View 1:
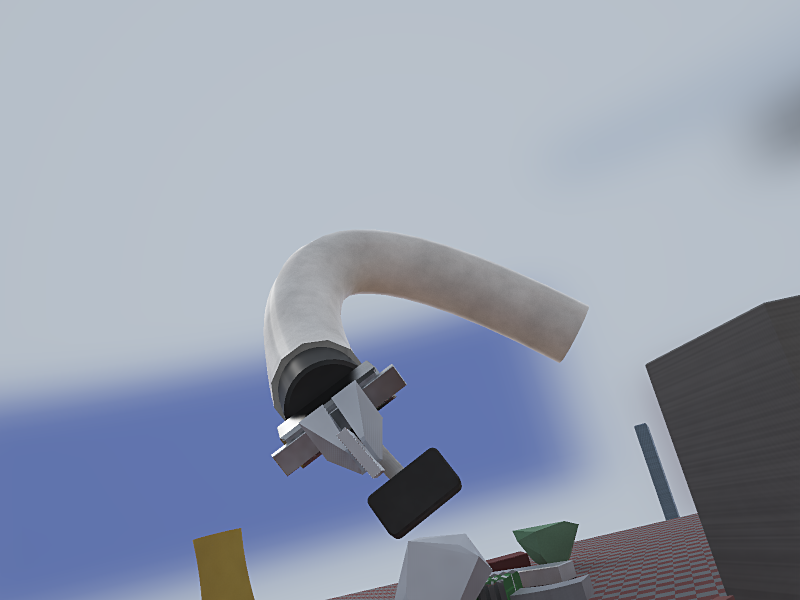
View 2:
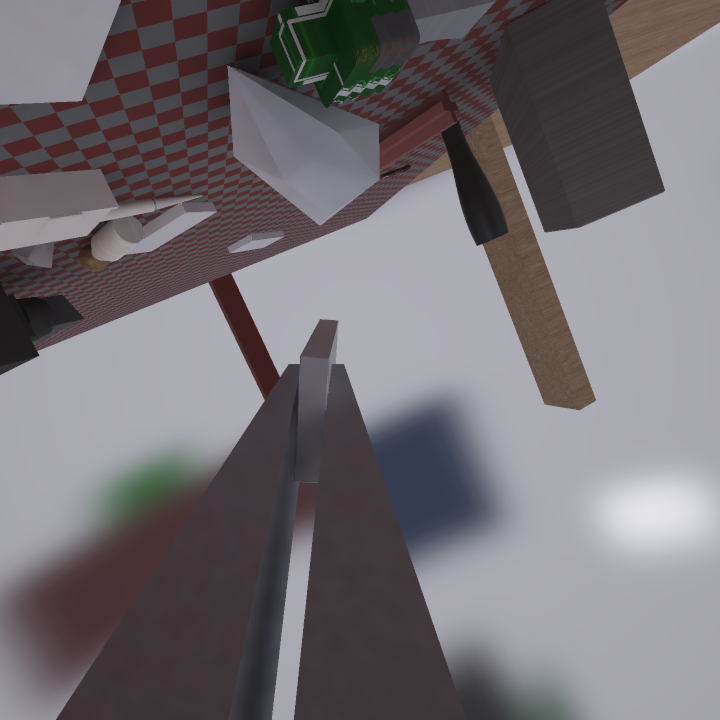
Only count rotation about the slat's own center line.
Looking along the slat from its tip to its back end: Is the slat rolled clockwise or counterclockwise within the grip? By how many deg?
4° counterclockwise

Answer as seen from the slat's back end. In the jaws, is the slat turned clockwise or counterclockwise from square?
Clockwise

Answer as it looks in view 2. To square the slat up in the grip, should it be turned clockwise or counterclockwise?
Counterclockwise

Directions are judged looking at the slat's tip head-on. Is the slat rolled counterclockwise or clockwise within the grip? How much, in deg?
4° counterclockwise
